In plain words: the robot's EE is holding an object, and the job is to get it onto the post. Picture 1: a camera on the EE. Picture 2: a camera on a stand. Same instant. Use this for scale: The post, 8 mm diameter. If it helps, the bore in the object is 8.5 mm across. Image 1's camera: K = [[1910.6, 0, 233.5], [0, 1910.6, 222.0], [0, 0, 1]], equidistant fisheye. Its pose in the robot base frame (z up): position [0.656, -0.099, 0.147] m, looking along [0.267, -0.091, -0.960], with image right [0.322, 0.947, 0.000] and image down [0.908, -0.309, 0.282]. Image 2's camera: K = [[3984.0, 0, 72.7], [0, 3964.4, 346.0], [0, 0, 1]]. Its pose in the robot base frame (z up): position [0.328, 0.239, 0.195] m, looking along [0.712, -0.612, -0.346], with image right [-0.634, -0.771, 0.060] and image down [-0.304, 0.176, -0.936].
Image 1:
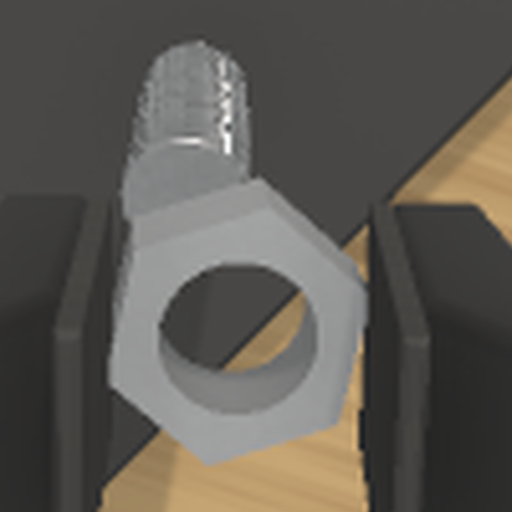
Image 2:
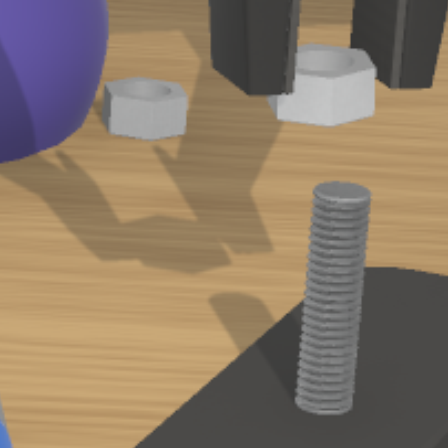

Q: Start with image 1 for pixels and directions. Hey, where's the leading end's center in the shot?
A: (230, 300)
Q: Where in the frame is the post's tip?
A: (184, 199)
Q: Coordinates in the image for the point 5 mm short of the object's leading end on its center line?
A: (236, 329)
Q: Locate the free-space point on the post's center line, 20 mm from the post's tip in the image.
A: (175, 305)
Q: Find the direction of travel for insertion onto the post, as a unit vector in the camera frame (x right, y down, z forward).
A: [0.00, -0.28, 0.96]
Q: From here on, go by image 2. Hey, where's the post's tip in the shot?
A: (342, 189)
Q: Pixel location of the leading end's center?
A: (320, 109)
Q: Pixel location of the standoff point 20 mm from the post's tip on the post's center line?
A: (355, 44)
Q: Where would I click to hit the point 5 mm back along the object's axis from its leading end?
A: (321, 73)
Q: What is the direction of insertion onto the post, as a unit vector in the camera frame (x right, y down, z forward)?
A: [-0.06, 0.94, 0.35]
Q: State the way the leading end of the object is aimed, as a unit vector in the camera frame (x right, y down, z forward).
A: [0.00, 0.92, 0.38]
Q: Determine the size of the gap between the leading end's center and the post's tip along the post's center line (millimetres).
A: 10.3 mm
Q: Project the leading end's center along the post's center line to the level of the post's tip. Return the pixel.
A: (313, 184)
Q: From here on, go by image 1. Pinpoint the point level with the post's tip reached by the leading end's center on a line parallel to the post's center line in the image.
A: (230, 247)
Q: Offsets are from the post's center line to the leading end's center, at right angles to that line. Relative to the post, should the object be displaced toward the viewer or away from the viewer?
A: Toward the viewer
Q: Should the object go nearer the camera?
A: Yes
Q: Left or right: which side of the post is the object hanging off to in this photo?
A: right
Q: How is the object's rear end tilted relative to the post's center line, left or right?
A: right
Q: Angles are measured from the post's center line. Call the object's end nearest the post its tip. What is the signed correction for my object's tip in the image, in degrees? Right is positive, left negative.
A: 4°
